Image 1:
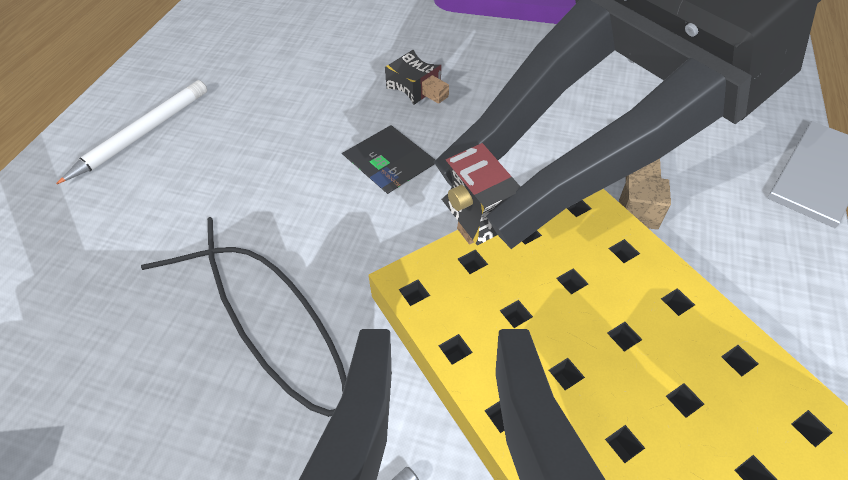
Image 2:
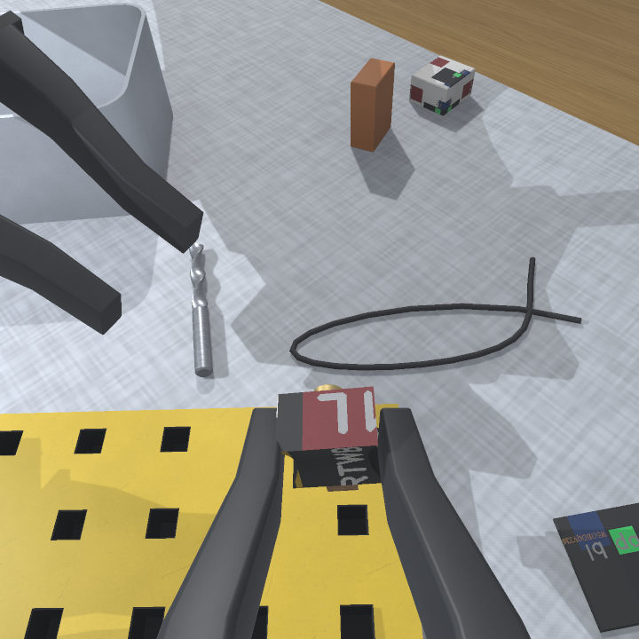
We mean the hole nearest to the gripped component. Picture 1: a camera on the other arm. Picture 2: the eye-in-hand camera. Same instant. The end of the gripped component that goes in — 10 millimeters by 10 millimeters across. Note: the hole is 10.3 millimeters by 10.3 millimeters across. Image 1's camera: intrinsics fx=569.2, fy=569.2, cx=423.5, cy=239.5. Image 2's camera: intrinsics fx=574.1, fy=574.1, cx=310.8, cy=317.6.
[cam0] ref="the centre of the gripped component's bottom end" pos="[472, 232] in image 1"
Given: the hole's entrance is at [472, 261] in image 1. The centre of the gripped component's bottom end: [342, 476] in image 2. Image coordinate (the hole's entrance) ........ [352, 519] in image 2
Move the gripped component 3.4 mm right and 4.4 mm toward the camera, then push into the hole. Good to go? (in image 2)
Not yet. Swing the gripped component's upper end 6 deg right, pivoting on its lower end. Then make that move, and push it straight in.
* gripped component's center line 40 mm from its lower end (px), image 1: [483, 176]
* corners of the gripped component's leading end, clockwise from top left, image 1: [457, 229], [474, 220], [486, 235], [469, 244]
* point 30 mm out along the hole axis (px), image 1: [476, 223]
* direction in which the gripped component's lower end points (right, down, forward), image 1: [-0.04, 0.54, 0.84]
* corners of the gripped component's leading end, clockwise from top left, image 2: [328, 464], [356, 462], [357, 489], [328, 491]
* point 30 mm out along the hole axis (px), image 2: [353, 489]
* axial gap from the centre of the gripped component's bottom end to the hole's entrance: 29.7 mm
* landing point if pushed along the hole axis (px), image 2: [343, 507]
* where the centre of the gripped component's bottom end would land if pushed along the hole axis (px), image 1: [469, 270]
